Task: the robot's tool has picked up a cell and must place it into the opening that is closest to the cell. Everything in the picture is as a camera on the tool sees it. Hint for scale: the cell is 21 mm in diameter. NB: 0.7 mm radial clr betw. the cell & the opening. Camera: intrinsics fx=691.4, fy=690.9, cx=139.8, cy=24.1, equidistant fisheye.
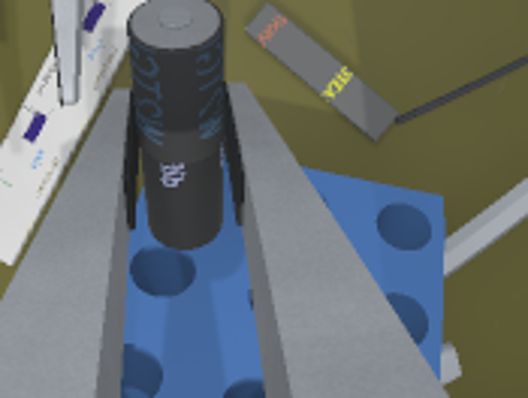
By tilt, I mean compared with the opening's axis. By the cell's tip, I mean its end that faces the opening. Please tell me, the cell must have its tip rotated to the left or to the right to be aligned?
To the left.
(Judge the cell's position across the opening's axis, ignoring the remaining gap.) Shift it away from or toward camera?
Away
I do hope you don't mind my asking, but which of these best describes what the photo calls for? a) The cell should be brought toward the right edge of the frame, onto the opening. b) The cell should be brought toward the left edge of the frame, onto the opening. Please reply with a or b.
b
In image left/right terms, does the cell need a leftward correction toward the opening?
Yes
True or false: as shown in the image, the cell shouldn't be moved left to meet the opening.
False
